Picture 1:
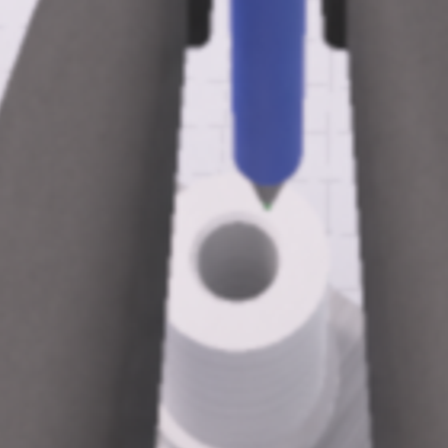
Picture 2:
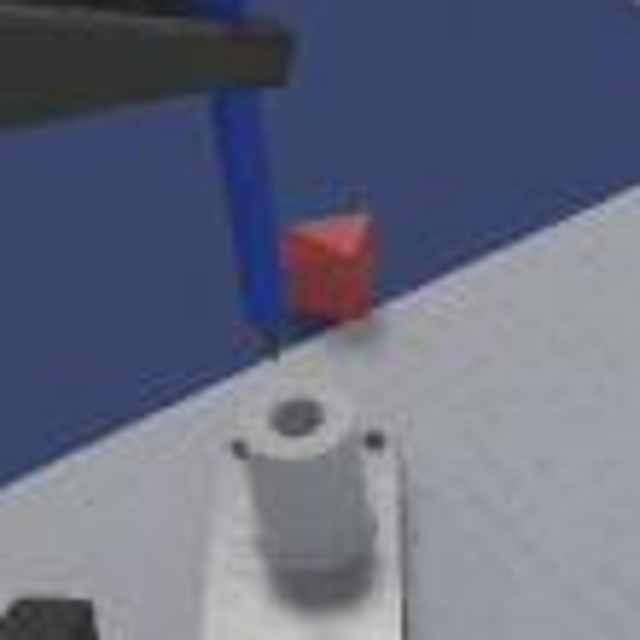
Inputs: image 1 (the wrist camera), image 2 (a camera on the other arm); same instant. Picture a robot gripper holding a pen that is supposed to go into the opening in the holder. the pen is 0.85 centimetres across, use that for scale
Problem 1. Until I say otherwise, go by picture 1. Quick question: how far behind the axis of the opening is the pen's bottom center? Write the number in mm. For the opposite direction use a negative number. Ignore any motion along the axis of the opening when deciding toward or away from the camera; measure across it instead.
-5
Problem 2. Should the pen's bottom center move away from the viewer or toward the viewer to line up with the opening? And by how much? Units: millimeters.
Away, 5 mm
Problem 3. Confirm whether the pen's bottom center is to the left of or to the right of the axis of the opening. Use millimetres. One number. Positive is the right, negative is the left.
4
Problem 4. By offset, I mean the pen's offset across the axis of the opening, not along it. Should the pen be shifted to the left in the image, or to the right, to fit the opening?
It should be shifted to the left.
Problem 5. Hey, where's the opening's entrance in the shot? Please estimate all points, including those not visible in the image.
(238, 257)
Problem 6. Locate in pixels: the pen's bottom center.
(267, 208)
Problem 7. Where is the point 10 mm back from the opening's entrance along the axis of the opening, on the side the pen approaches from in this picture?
(237, 216)
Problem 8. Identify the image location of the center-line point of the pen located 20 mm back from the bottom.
(267, 113)
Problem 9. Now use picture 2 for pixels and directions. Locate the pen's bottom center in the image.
(275, 363)
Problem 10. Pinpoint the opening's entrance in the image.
(296, 415)
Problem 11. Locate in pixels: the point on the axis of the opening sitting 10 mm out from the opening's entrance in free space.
(290, 379)
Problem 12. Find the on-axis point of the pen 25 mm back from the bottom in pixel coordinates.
(259, 260)
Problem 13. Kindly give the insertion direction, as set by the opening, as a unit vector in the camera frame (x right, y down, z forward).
[0.03, 0.74, 0.67]
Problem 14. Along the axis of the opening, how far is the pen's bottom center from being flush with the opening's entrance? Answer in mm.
20 mm
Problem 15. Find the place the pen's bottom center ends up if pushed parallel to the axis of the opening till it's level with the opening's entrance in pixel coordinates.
(288, 436)
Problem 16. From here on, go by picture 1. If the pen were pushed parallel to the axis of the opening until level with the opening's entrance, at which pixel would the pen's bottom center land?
(267, 291)
